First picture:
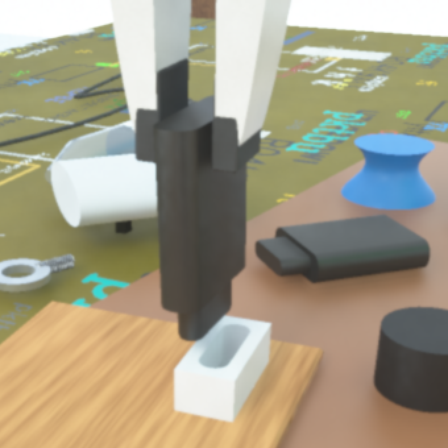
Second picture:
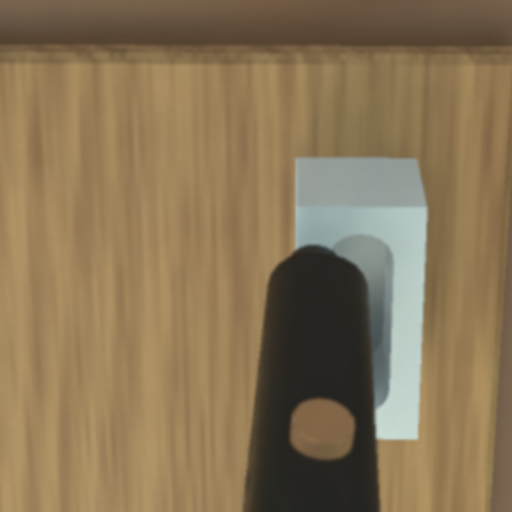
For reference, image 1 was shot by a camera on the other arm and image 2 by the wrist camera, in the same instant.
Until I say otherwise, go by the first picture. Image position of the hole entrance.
(225, 345)
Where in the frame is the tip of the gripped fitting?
(205, 321)
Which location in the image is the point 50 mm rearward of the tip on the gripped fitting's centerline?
(202, 119)
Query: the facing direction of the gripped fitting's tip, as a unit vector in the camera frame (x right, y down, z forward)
[0.03, 0.87, 0.49]
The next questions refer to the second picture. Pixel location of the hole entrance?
(358, 326)
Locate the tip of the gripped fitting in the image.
(306, 328)
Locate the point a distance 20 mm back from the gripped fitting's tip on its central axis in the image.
(302, 464)
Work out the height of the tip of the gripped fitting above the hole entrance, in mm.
4 mm
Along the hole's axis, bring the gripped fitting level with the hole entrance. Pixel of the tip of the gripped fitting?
(306, 305)
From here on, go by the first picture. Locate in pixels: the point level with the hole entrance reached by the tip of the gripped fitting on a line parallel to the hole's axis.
(205, 336)
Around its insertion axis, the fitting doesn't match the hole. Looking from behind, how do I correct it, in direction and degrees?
Counter-clockwise by 6°
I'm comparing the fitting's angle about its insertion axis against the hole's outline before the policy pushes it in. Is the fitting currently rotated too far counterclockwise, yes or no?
No.
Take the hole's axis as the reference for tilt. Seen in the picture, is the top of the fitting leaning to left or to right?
left
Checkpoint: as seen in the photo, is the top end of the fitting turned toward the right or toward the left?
left
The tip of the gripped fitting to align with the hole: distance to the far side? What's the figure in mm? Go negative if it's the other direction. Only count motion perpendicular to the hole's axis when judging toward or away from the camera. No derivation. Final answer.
-4
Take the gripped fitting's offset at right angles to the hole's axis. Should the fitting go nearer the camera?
Yes
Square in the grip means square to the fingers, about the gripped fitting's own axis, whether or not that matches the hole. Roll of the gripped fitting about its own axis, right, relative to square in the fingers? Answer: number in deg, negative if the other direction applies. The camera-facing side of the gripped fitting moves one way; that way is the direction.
-6
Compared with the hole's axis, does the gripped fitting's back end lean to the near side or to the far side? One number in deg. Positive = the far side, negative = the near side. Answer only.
-1
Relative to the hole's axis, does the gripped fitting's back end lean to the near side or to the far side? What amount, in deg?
near side, 1°
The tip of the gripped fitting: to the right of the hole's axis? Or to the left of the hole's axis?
left
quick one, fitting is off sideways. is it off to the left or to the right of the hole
to the left
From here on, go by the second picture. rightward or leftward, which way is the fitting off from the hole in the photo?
leftward
